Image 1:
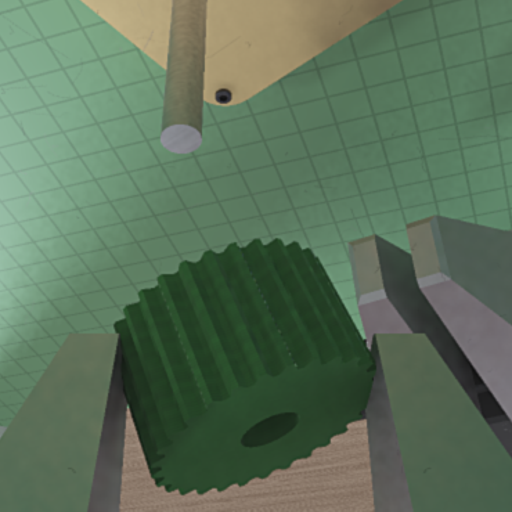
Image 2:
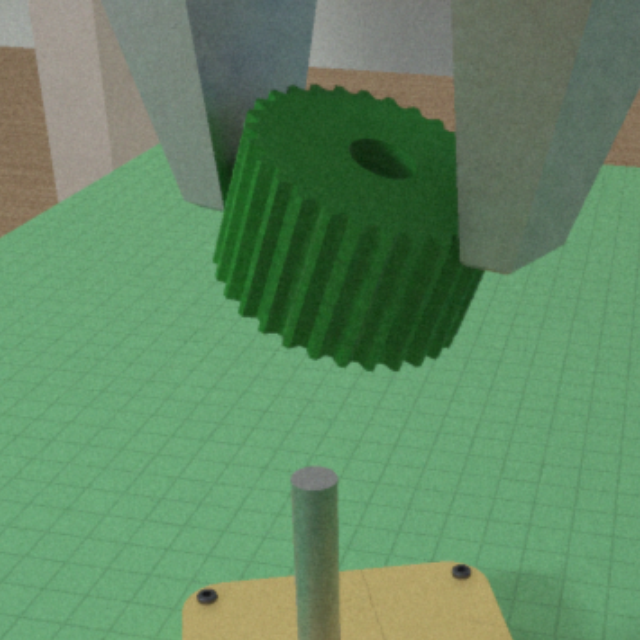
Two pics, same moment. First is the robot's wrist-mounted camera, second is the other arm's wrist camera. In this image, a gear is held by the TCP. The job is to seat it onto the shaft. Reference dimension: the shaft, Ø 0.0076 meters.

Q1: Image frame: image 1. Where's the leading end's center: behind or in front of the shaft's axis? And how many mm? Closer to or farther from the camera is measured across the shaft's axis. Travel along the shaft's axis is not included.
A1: 3 mm behind

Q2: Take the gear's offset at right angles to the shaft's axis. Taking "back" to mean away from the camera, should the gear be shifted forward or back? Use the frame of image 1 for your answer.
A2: forward
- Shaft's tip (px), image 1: (181, 139)
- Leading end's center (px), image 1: (219, 312)
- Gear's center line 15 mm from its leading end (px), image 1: (255, 396)
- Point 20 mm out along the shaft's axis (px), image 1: (175, 223)
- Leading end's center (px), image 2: (339, 285)
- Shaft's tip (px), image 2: (314, 478)
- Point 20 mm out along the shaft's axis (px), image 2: (310, 366)
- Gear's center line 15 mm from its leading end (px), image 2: (370, 194)
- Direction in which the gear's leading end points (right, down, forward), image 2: [-0.32, 0.67, 0.66]
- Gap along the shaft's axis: 35 mm
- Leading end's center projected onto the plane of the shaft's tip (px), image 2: (342, 499)
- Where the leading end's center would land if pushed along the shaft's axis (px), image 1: (222, 150)
